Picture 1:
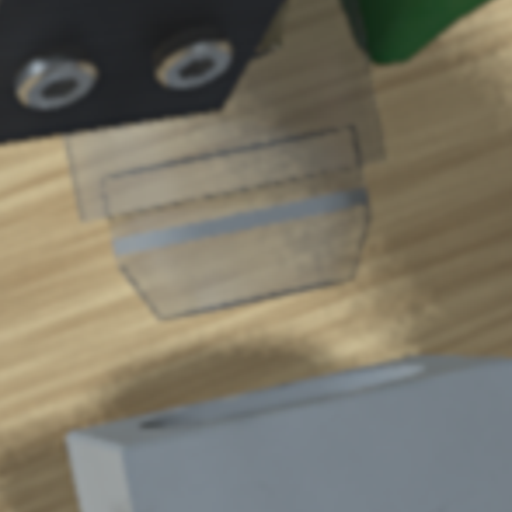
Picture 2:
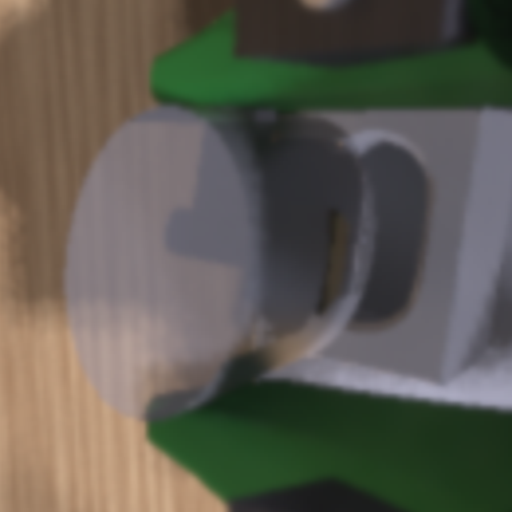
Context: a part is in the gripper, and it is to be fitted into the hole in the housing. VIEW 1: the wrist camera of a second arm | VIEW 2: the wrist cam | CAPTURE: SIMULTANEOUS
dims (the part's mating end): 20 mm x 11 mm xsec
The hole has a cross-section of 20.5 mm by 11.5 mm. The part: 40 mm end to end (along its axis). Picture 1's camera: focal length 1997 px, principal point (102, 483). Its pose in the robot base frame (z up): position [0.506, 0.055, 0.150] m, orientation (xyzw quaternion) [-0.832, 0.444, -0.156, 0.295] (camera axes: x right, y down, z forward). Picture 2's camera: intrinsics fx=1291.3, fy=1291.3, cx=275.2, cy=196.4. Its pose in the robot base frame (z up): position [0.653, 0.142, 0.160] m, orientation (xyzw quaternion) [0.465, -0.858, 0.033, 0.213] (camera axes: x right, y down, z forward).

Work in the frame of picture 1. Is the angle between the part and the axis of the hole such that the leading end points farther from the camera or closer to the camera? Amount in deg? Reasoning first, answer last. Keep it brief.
If it were straight, the part would be seen about 88° from end-on
It's seen about 88° from end-on
Its tail end leans 88 - 88 = 0°
So: 0°

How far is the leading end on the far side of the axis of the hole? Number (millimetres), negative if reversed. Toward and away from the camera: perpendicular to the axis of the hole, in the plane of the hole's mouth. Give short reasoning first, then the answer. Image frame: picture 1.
Picture 1: leading end at (256, 299), hole at (282, 396)
Picture 2: leading end at (327, 232), hole at (369, 232)
Let g be the gap along the axis, d the offset away from picture 1's camera, and s the offset to the right in picture 1
s ≈ -0.5 mm
In picture 1 it looks 7.7 mm out along the axis: 1.0 g + 0.09 d = 7.7
In picture 2 it looks 4.3 mm out along the axis: 0.3 g + 0.76 d - 0.57 s = 4.3
Solving: g = 7.5 mm, d = 2.3 mm
So: +2.3

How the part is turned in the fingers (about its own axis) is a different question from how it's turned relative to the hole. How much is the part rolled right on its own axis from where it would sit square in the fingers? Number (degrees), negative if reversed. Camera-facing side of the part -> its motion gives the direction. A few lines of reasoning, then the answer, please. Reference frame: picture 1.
Across its leading end, its midline runs from (160, 320) to (349, 279)
Square in the fingers, that would run from (164, 320) to (344, 280)
So it's rolled about 8° left
So: -8
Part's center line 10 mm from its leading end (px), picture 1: (230, 170)
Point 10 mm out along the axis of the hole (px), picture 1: (257, 266)
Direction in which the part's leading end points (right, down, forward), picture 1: [0.20, 0.97, 0.12]
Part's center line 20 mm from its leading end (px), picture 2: (254, 246)
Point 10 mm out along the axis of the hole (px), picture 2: (340, 238)
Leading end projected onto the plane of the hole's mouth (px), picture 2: (349, 228)
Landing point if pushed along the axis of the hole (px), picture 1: (274, 395)

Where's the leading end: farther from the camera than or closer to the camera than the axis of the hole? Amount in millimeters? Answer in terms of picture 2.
2.1 mm farther

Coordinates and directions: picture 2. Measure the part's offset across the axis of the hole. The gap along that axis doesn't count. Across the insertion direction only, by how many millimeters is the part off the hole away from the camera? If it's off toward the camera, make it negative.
+2.1 mm
